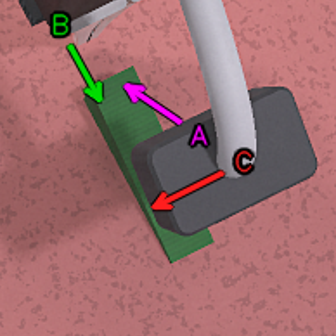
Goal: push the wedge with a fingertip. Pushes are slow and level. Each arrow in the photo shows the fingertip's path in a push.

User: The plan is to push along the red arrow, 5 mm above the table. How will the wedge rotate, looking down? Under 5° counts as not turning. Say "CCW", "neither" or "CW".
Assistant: CW
